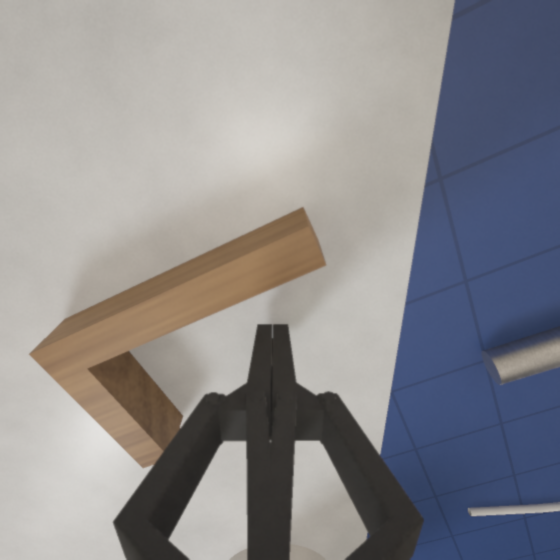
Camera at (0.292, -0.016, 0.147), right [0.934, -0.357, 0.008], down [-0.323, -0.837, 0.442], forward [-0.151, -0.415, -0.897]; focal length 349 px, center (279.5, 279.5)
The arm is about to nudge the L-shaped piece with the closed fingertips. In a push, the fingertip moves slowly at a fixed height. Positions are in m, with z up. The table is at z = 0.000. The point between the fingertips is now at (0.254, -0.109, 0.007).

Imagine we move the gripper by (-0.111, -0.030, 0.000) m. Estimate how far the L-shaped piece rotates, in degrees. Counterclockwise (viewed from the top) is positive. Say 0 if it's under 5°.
-28
